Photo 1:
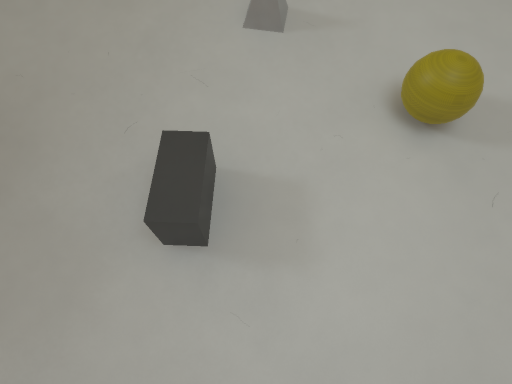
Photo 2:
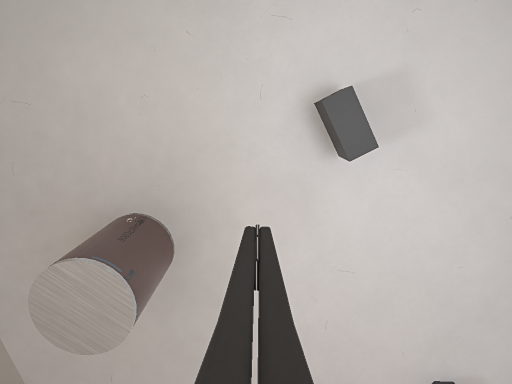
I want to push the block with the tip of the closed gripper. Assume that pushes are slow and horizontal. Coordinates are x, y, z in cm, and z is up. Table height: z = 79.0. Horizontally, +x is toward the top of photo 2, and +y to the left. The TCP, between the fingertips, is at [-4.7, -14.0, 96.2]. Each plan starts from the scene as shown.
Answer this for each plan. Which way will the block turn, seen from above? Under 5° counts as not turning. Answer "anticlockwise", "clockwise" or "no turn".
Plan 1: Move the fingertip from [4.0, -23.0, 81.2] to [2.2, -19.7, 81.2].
anticlockwise
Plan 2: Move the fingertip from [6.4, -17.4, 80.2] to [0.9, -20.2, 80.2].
anticlockwise
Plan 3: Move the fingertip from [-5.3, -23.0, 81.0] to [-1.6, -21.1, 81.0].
clockwise
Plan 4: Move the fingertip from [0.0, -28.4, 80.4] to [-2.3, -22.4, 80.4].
clockwise
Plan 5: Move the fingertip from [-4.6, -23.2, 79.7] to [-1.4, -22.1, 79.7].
no turn
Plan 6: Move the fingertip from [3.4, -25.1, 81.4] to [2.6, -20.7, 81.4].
anticlockwise
